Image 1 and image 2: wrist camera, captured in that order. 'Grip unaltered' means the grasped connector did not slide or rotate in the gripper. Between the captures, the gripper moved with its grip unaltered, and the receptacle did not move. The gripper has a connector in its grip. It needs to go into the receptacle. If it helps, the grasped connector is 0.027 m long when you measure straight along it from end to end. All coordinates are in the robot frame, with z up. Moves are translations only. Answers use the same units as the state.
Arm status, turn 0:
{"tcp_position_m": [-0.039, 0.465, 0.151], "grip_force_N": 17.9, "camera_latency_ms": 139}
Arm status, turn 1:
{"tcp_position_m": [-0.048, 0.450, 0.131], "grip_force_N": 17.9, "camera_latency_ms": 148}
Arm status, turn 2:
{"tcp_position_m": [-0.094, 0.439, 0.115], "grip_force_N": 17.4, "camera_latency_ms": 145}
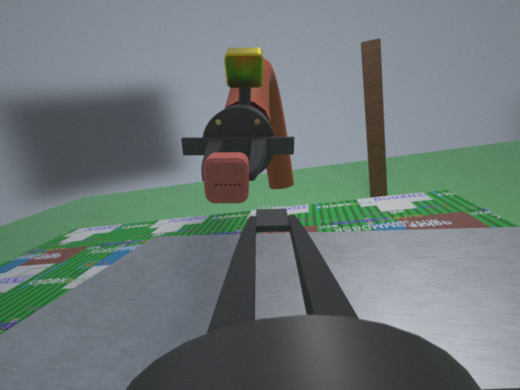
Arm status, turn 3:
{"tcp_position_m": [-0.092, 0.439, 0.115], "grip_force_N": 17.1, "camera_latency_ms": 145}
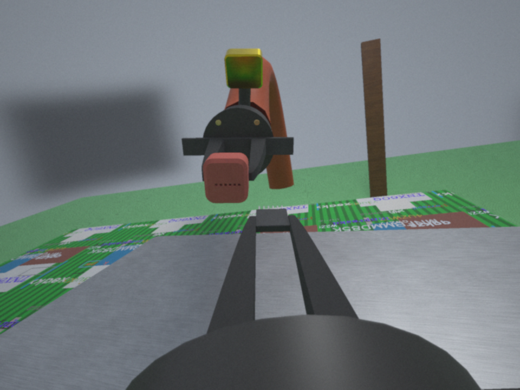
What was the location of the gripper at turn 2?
[-0.094, 0.439, 0.115]
